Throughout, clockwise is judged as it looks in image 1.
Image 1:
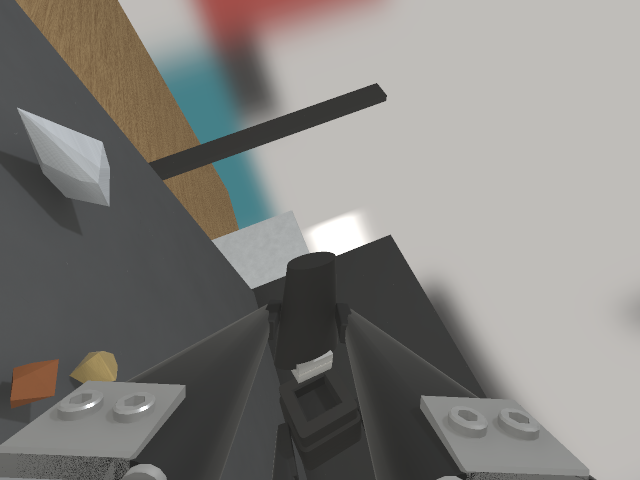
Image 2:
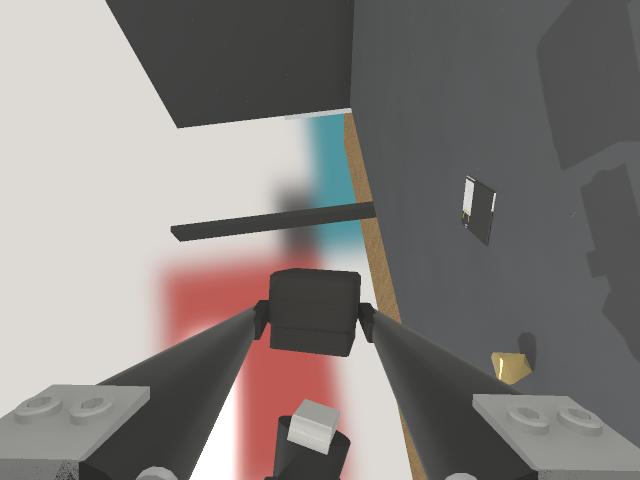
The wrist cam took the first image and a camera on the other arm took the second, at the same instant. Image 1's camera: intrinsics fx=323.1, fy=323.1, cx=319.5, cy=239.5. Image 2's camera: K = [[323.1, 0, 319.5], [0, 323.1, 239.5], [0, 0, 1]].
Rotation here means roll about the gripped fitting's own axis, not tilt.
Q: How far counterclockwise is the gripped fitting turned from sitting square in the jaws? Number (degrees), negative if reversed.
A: 31
